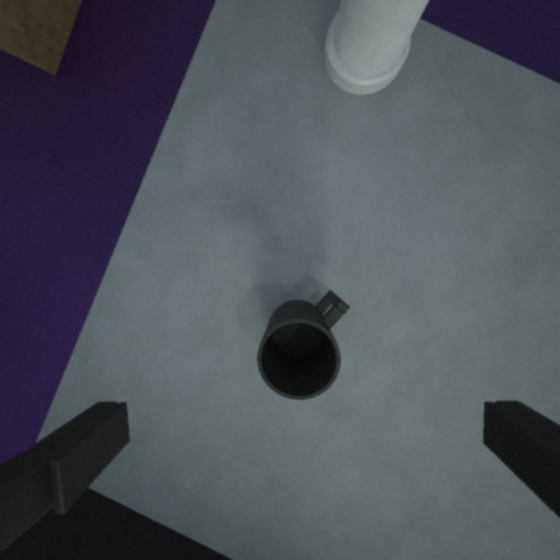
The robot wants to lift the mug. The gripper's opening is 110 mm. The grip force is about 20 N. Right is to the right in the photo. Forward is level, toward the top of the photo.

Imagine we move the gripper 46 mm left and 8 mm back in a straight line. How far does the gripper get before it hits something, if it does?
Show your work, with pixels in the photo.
Path of the gripper's tip: (299, 421) to (158, 441)
Height above the table: 248 mm to 248 mm
Nothing is in the way.
Answer: All the way
